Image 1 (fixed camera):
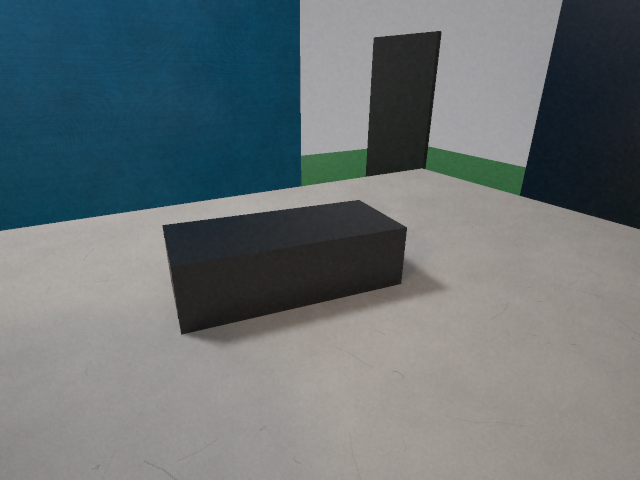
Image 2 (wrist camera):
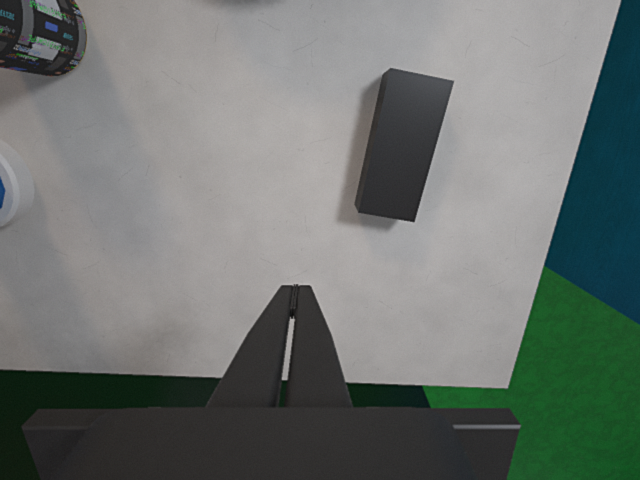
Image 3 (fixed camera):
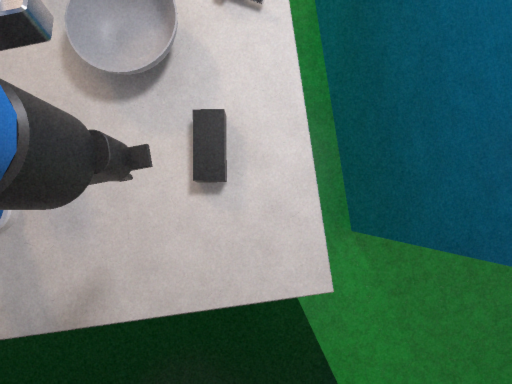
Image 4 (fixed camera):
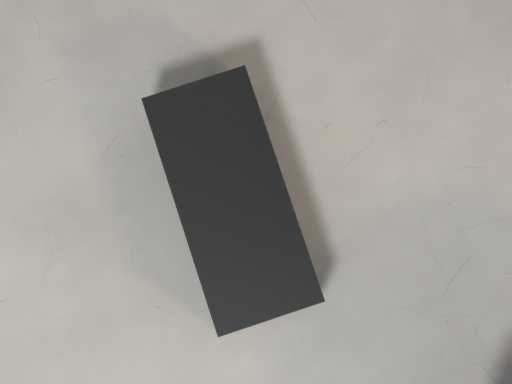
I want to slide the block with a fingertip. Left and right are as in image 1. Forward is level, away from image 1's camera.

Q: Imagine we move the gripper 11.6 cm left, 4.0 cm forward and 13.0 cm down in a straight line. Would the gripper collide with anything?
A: No.
